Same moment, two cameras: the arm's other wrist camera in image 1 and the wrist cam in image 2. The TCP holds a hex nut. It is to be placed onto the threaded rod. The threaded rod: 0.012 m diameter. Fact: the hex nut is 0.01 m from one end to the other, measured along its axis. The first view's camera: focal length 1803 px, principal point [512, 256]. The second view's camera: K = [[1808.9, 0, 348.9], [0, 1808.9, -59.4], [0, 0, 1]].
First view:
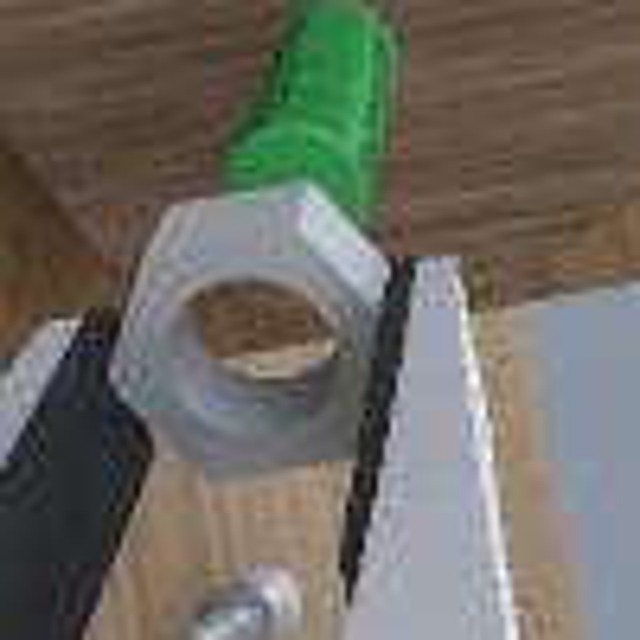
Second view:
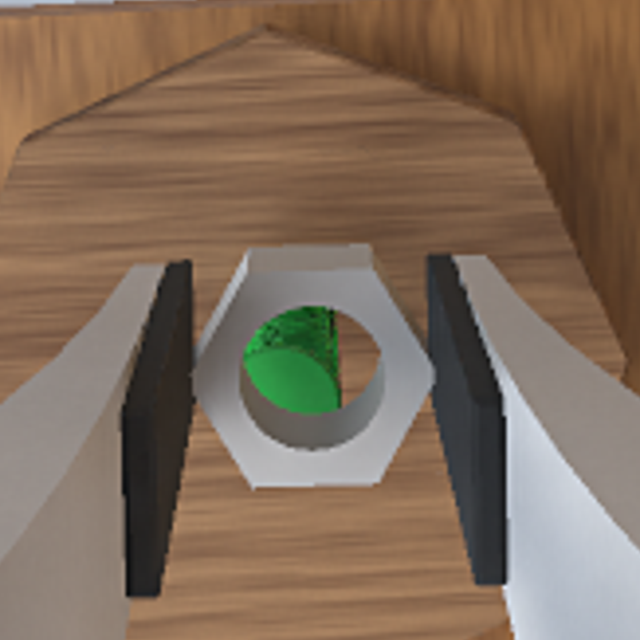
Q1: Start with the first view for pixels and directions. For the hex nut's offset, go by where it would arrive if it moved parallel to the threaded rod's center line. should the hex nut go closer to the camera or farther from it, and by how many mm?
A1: closer to the camera, 8 mm
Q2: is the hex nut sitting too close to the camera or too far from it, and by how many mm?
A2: too far from the camera, 8 mm
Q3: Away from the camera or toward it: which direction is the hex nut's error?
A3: Away from the camera.
